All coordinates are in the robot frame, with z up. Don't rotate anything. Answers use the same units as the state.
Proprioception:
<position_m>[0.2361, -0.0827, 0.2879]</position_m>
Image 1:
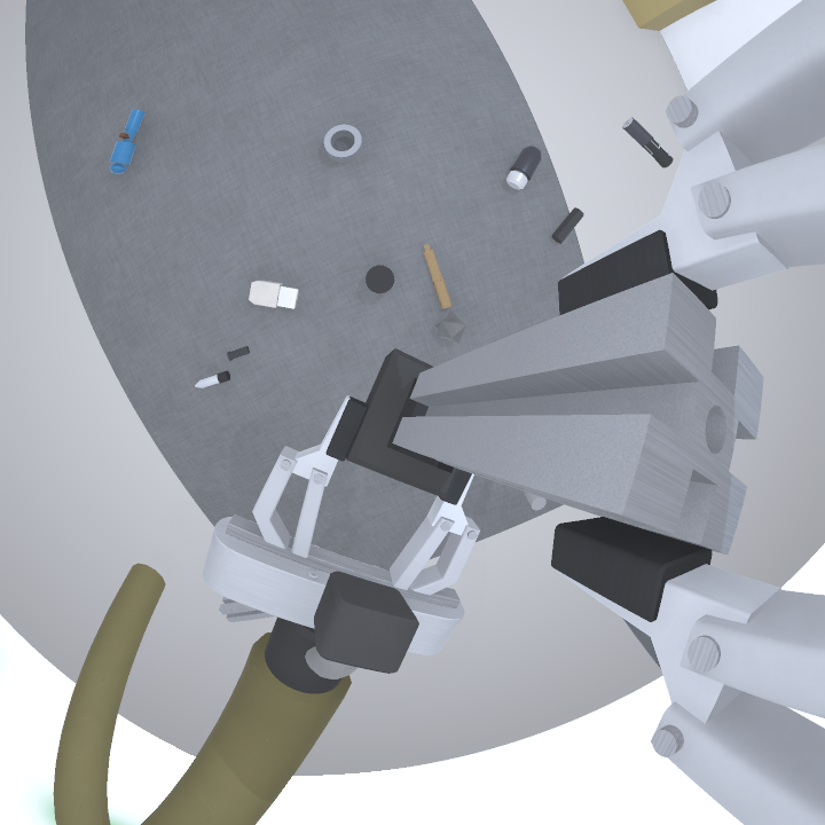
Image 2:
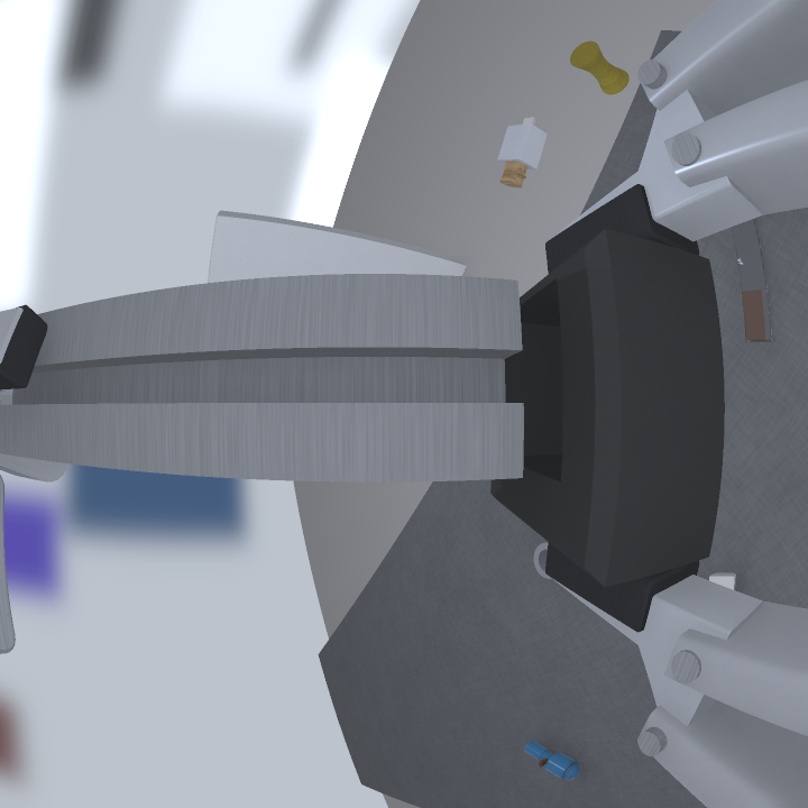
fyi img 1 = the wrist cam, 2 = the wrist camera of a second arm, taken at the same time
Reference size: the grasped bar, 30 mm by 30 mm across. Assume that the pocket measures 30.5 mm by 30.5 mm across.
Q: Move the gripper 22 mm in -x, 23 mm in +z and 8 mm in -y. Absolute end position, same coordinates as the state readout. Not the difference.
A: [0.2141, -0.0907, 0.3109]
